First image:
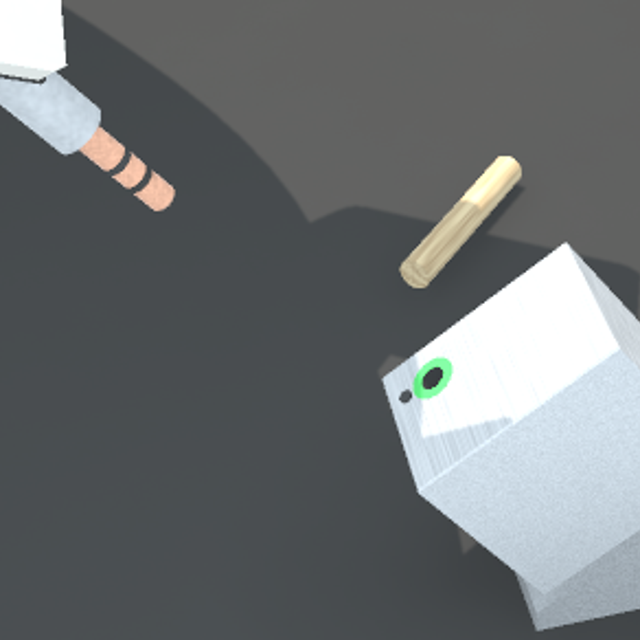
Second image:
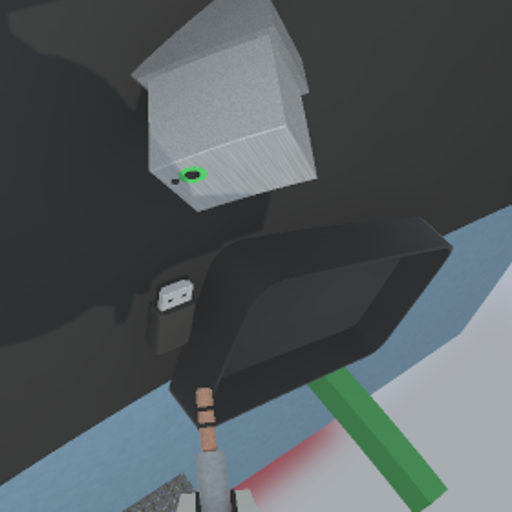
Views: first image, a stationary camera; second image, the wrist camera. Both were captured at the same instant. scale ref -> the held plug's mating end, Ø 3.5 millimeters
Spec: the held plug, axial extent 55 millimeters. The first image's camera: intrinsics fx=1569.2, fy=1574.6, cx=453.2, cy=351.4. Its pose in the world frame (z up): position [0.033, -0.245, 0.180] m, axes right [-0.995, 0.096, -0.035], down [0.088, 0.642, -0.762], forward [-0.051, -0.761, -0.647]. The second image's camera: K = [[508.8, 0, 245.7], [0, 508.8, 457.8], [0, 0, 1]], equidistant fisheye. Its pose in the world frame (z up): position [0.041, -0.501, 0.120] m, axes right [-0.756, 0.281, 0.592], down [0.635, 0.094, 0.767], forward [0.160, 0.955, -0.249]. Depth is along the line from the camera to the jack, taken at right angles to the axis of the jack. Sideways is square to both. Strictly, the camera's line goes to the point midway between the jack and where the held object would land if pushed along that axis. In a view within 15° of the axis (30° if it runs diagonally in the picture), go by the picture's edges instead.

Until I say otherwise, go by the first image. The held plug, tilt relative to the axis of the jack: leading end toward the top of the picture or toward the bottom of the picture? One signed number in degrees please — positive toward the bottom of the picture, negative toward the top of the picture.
-1
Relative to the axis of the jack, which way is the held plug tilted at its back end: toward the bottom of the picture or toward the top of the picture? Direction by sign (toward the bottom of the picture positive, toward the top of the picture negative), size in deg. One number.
1
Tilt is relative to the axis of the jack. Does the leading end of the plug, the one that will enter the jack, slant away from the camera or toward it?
away
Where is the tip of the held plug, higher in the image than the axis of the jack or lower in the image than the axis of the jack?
Lower
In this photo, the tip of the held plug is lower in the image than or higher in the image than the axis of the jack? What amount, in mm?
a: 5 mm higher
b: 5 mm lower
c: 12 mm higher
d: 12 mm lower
b
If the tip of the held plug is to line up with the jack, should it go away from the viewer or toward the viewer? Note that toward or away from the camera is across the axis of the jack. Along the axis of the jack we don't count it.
Away
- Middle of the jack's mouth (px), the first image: (432, 378)
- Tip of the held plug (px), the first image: (166, 200)
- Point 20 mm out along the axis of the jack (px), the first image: (344, 299)
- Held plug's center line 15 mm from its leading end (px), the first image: (73, 125)
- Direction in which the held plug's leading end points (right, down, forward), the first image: [0.57, 0.50, 0.65]
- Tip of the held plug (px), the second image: (203, 388)
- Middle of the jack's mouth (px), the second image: (192, 174)
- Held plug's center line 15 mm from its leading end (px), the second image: (210, 456)
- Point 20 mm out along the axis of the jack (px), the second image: (197, 247)
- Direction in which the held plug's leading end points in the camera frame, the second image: [-0.10, -0.99, 0.00]
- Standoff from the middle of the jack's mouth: 51 mm
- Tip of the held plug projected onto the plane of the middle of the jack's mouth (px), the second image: (188, 189)
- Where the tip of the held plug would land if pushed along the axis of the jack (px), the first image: (419, 418)
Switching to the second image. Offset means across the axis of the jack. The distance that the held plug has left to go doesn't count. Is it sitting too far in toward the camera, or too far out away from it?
Too far out away from it
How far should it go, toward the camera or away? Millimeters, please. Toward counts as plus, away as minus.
+6 mm
